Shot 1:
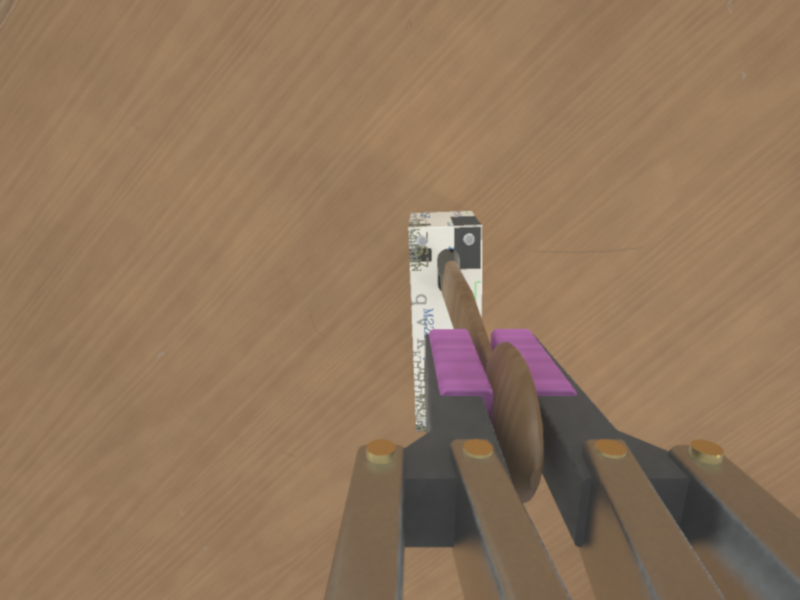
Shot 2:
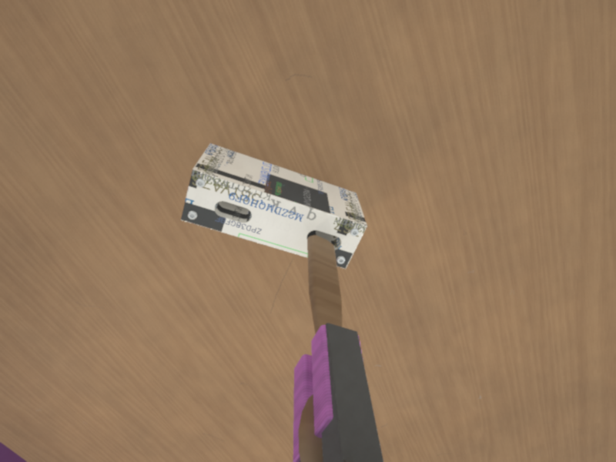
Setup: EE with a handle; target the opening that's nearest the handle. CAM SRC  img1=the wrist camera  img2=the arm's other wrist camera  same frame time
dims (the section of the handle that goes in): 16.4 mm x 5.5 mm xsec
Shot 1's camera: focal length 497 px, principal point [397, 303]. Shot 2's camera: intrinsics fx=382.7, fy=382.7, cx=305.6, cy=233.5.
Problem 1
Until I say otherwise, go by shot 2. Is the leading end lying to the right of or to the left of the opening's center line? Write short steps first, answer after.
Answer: Leading end at [320, 239], opening at [324, 240]
Gap along the axis ≈ 0.7 mm
Pushed straight in, it lands at [320, 239]
Its miss has a component of 3.7 px to the left
Scale that way ≈ 1.78 px/mm
Offset = 3.7 / 1.78 = 2.1 mm
Final answer: Left

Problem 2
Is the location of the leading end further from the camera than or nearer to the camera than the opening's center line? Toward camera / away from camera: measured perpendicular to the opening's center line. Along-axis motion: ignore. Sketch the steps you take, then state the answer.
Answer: Shot 2: leading end at [320, 239], opening at [324, 240]
Shot 1: leading end at [448, 277], opening at [448, 271]
Let g be the gap along the axis, d the offset away from shot 2's camera, and s the offset to the right in shot 2
s ≈ -2.1 mm
In shot 2 it looks -0.5 mm out along the axis: 0.51 g + 0.86 d + 0.01 s = -0.5
In shot 1 it looks -0.4 mm across the axis (right is positive): 0.96 d - 0.28 s = -0.4
Solving: g = 0.8 mm, d = -1.0 mm
Final answer: Nearer

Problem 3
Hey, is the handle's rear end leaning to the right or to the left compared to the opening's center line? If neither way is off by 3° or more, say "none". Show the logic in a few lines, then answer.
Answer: Leading end at [320, 239]
50 mm back along its center line: [325, 300]
If it were straight, that would be at [326, 296]
The difference has a component of 1.3 px to the left
At about 2.23 px/mm, that's 1.3 / 2.23 = 0.6 mm
Its rear end leans asin(0.6 / 50) = 1° that way, so its leading end points to the right
Final answer: none

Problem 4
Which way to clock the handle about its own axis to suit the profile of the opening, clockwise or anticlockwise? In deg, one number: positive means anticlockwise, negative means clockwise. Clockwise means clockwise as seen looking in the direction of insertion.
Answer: +8

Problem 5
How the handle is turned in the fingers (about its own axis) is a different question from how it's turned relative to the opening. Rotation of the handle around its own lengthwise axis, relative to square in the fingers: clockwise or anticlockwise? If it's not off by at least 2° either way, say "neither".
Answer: Clockwise

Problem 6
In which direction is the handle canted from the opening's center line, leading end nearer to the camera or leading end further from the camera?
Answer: Nearer
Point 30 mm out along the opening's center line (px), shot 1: [452, 291]
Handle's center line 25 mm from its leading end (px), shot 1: [455, 293]
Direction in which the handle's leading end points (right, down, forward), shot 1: [-0.01, -0.29, 0.96]
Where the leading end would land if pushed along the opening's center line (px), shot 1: [448, 277]

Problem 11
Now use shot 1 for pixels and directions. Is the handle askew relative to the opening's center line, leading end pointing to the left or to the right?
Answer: Left

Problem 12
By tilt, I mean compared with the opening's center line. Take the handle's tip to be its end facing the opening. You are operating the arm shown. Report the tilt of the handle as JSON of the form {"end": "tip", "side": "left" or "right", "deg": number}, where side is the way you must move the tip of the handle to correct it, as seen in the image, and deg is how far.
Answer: {"end": "tip", "side": "right", "deg": 3}
